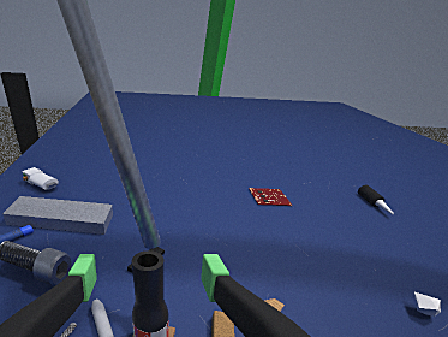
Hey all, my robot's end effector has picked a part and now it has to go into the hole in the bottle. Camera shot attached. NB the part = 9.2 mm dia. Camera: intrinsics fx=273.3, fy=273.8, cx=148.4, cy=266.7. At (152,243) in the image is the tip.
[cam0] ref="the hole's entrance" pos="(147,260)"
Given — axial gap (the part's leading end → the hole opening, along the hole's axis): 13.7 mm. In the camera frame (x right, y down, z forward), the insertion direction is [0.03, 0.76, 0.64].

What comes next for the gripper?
Tilt the part's back end 13.8° right, pivoting on its tip. Move the part 0.003 m left and 0.003 m away from the camera. Then guide it straight in.
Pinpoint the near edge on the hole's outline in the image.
(147,267)
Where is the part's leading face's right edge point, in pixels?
(160,241)
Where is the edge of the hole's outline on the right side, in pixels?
(158,259)
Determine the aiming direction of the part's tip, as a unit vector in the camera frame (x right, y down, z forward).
[0.27, 0.75, 0.61]
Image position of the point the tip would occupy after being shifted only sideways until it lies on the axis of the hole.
(146,240)
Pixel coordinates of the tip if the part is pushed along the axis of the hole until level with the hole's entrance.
(153,263)
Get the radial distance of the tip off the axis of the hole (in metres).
0.004 m
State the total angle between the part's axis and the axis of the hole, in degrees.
13.9°
